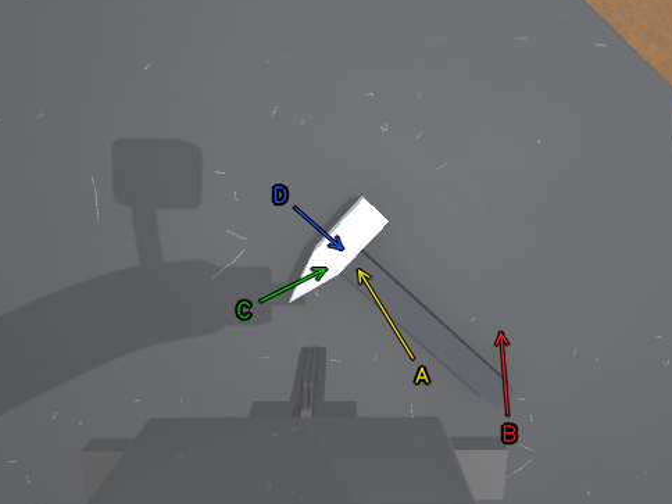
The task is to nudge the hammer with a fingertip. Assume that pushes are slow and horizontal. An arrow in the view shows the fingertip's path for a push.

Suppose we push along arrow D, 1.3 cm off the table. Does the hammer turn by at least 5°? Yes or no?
No
